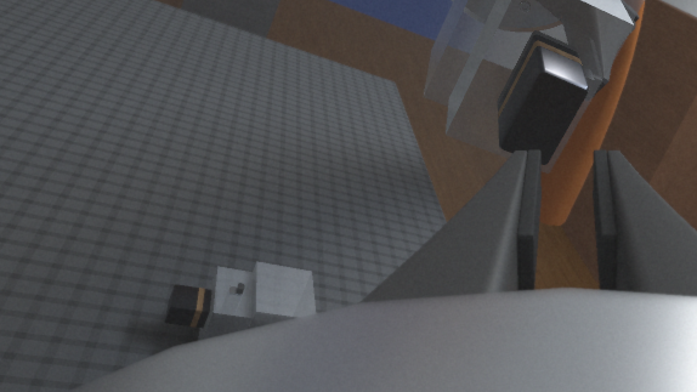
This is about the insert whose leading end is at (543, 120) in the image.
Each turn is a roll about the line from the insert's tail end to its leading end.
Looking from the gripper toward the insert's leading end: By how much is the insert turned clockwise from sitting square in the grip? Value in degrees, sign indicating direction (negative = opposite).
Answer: 16

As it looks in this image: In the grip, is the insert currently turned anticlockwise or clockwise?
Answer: anticlockwise

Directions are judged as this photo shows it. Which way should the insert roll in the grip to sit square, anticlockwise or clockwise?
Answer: clockwise
